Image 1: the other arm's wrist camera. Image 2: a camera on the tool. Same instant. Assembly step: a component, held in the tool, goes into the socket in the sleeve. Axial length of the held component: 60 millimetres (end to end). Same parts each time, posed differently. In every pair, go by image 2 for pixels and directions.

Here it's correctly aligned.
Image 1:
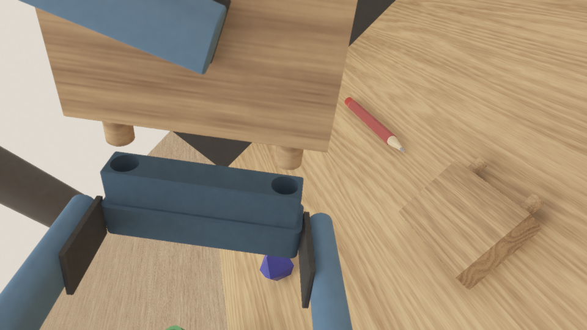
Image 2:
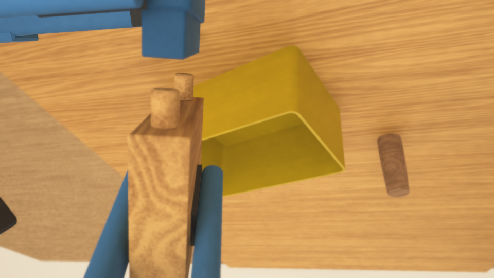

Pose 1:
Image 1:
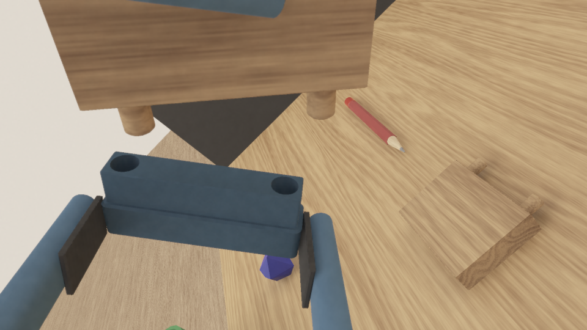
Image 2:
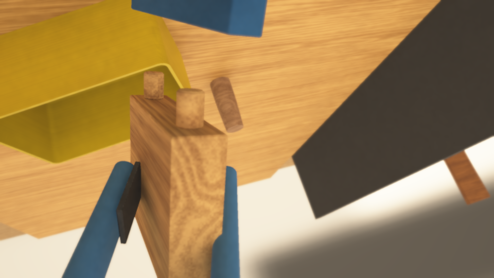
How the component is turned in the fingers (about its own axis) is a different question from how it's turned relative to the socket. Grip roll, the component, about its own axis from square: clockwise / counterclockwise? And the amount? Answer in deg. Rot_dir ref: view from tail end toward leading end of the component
23° clockwise
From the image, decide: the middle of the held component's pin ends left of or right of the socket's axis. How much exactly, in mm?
4 mm left
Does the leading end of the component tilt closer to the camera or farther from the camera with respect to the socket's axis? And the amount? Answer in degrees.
6° farther
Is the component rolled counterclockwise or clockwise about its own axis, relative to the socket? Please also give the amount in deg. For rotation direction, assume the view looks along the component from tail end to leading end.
13° counterclockwise
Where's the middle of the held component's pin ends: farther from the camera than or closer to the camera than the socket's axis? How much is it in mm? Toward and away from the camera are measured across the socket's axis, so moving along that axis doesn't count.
7 mm farther
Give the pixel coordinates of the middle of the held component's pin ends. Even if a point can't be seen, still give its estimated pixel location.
[169, 79]
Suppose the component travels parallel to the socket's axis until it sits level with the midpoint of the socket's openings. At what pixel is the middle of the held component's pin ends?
[173, 17]

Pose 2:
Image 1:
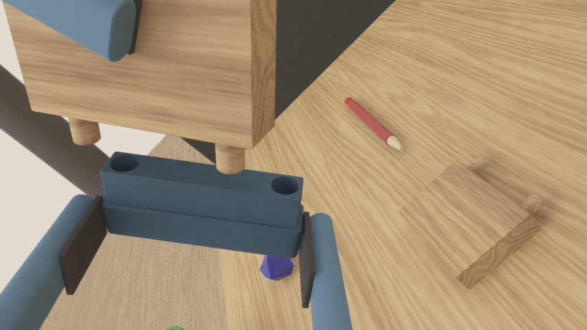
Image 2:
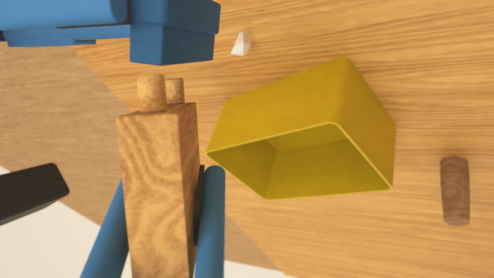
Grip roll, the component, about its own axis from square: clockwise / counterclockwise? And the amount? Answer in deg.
0°
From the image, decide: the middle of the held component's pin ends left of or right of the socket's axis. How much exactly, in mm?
5 mm left
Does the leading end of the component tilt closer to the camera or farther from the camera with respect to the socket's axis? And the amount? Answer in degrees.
8° farther
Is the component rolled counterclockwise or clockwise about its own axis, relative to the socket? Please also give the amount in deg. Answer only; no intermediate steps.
14° clockwise
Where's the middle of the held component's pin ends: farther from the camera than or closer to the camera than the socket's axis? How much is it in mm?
13 mm closer
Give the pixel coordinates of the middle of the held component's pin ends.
[164, 76]
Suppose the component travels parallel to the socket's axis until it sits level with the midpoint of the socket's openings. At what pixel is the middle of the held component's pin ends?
[165, 62]

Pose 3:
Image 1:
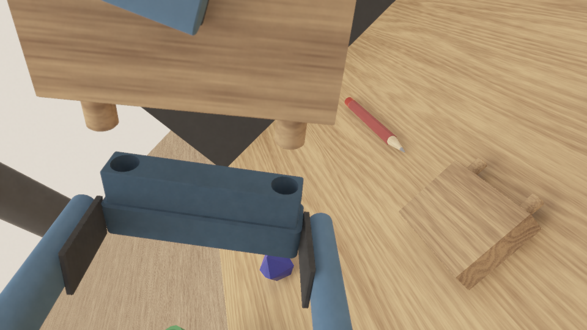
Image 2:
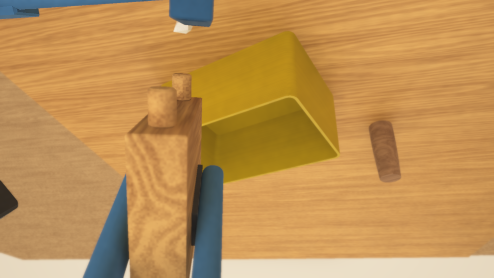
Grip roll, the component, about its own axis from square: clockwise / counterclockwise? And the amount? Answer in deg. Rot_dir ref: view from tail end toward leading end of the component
0°
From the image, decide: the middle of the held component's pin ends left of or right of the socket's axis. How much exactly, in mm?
6 mm left
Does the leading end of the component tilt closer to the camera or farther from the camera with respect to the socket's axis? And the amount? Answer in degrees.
1° farther
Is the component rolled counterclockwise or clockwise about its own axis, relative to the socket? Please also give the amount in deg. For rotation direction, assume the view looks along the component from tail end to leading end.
3° counterclockwise
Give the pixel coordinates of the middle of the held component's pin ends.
[173, 79]
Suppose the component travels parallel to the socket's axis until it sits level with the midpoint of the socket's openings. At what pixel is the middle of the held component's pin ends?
[175, 21]

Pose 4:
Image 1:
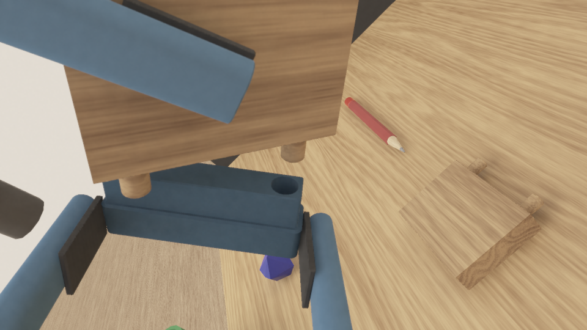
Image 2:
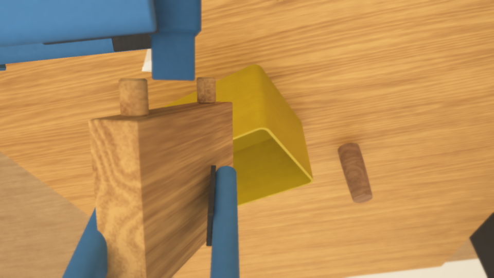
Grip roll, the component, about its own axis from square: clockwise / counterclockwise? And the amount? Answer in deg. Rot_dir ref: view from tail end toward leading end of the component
23° counterclockwise
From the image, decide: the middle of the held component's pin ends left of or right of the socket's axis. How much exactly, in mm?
1 mm right
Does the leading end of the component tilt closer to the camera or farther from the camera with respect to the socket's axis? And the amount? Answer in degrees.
1° farther
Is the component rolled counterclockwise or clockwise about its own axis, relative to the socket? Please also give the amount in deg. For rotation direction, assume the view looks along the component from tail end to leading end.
31° counterclockwise
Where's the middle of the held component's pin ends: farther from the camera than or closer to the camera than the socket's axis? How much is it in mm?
4 mm farther
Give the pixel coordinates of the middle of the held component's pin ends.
[176, 77]
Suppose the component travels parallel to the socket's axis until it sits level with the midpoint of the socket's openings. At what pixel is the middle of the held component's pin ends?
[176, 76]
